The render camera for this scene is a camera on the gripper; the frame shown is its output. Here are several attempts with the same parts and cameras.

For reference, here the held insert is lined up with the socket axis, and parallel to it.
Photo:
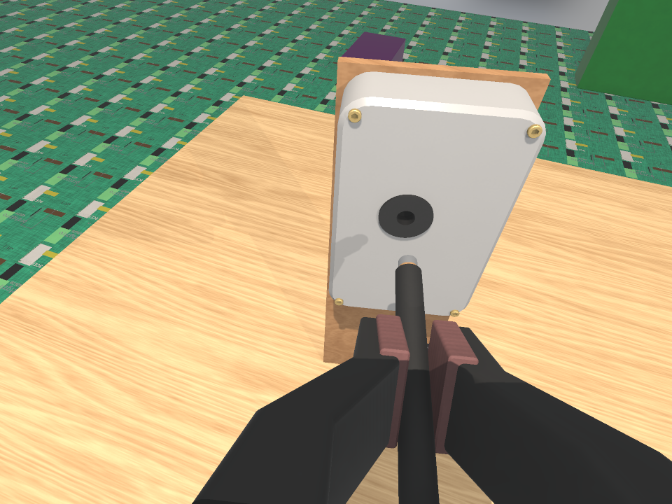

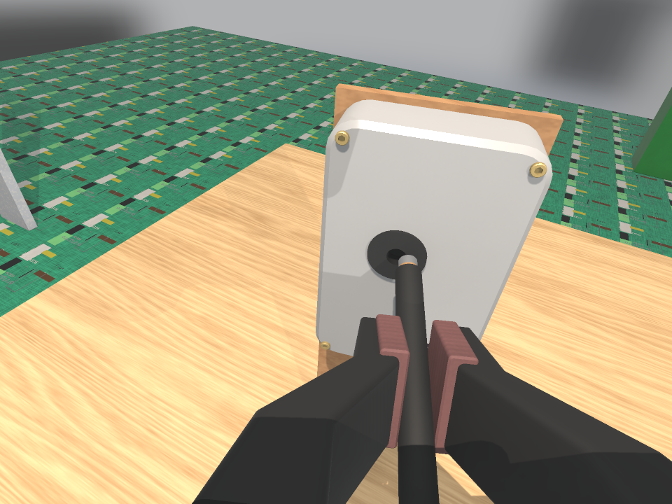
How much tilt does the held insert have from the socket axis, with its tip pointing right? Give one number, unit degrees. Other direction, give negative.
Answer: -9

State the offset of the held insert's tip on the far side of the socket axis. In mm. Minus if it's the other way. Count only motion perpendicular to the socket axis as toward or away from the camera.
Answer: -0.4

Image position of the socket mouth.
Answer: (396, 257)

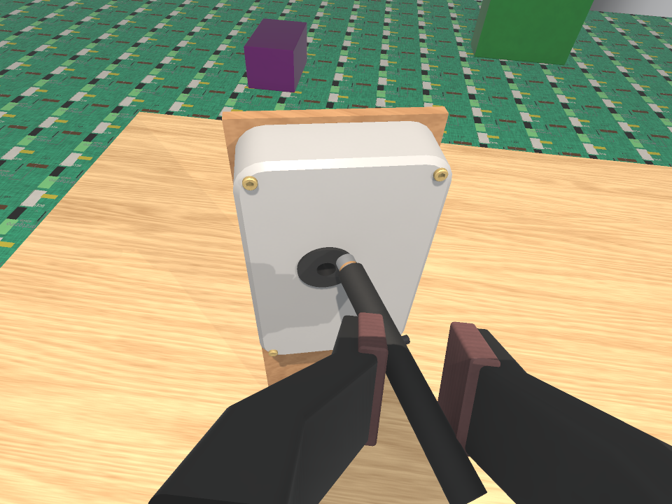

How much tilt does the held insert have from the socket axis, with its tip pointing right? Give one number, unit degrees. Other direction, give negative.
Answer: -13

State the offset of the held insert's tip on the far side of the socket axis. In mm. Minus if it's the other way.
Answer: -8.9

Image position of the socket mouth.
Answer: (326, 269)

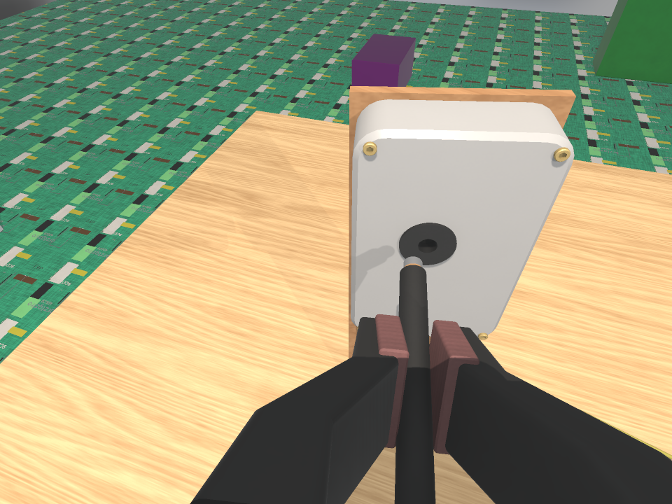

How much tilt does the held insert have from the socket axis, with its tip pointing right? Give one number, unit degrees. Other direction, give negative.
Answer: +2

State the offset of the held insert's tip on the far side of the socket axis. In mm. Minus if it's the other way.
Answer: -3.8

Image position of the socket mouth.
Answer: (427, 246)

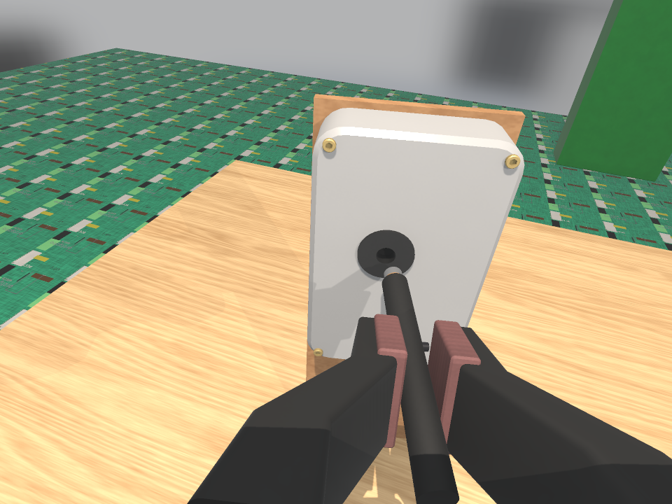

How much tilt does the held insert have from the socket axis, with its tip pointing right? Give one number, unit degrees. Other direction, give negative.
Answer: -5

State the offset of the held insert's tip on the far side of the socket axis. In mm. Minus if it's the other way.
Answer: +3.6

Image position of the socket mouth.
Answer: (385, 255)

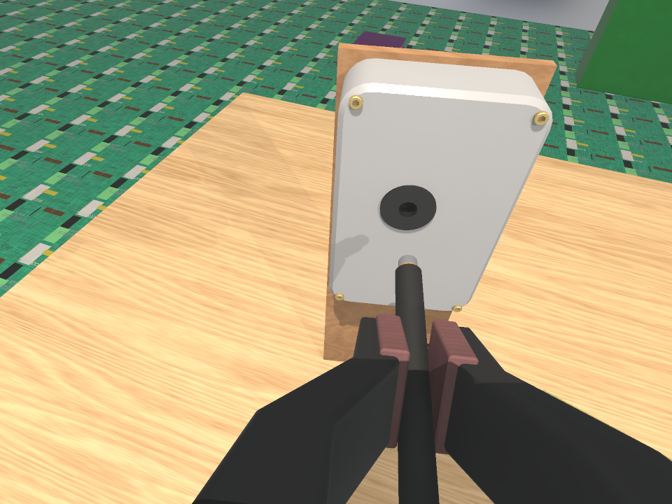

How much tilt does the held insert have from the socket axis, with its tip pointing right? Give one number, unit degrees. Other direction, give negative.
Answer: 0

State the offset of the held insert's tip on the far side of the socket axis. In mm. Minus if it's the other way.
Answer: +4.5

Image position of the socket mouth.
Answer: (407, 209)

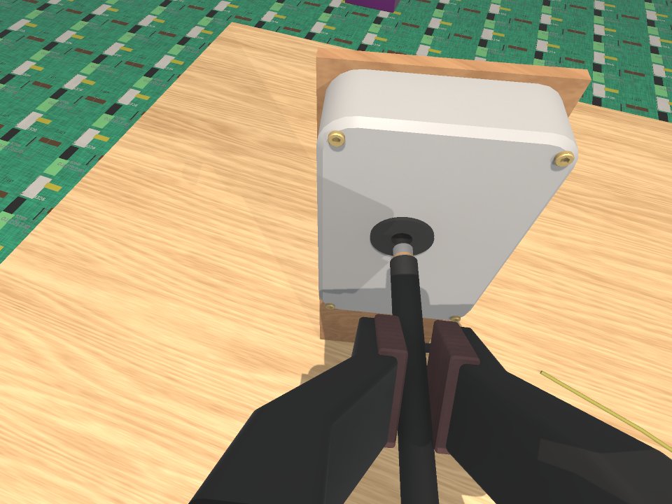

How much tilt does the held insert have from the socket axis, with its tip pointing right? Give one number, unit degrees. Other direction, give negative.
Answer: -4

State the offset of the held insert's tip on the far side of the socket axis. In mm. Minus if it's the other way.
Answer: +2.0

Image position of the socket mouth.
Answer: (401, 239)

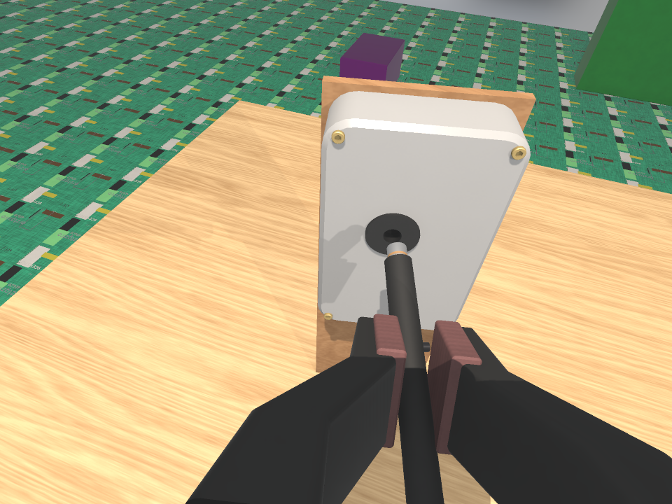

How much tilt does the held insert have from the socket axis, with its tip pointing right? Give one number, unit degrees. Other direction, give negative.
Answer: -4

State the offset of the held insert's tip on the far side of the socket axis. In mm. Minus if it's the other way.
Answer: -12.3

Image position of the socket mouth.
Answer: (392, 236)
